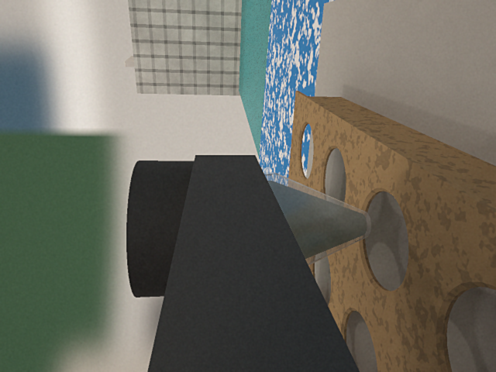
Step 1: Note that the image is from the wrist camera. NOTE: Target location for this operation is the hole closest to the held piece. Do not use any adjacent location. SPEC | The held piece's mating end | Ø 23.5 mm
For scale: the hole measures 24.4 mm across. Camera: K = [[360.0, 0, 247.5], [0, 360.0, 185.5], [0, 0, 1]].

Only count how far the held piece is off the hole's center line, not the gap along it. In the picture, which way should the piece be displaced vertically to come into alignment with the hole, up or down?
Down

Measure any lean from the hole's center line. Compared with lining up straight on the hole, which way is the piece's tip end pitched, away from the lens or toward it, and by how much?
Away from the lens, 1.8°

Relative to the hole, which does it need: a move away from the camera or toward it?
away
